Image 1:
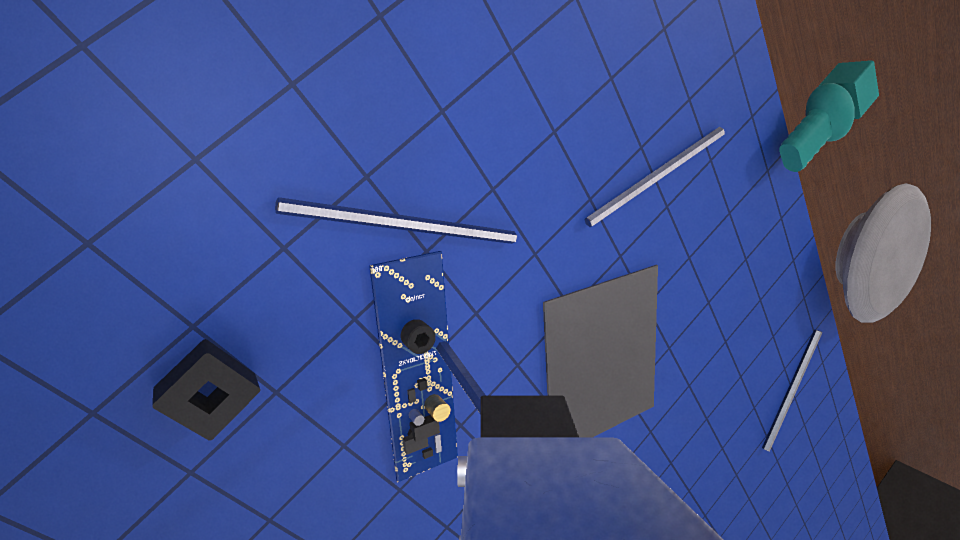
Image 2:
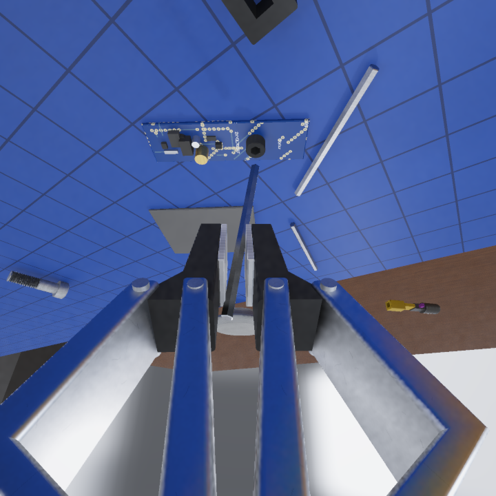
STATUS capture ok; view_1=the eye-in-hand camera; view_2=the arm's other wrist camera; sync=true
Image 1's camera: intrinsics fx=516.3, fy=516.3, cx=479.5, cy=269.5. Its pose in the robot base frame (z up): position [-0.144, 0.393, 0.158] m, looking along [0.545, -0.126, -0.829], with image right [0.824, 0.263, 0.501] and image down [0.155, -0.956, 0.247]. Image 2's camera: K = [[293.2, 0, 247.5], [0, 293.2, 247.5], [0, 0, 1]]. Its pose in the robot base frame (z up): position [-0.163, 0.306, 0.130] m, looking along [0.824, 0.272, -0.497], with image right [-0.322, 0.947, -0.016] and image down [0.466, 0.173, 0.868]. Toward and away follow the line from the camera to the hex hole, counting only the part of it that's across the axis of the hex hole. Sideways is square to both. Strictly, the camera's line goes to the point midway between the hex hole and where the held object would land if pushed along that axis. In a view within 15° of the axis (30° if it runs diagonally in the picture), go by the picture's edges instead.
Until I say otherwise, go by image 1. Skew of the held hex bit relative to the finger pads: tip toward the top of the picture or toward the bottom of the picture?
Up

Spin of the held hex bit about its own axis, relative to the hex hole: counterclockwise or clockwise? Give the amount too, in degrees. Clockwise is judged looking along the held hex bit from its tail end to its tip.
Clockwise, 7°

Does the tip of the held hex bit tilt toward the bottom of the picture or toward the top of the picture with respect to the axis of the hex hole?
Up

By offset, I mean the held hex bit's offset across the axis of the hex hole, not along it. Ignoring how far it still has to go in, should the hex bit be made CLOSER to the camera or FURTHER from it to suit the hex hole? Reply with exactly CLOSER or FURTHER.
CLOSER

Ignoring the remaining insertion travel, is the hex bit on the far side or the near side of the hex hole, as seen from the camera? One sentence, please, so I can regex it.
It is on the far side.
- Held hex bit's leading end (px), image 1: [442, 346]
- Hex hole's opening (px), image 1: [422, 340]
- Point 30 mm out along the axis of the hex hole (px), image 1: [464, 377]
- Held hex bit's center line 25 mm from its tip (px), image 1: [472, 389]
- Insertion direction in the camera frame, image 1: [-0.50, -0.25, 0.83]
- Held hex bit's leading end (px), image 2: [255, 167]
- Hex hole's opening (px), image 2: [255, 151]
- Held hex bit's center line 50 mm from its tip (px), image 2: [240, 243]
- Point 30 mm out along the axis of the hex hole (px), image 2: [255, 195]
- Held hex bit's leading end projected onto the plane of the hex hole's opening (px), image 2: [255, 156]
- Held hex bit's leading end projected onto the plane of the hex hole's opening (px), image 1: [431, 337]

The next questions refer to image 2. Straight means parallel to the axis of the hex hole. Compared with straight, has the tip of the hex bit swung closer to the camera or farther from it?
farther

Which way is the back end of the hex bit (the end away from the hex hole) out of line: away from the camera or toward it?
Toward it
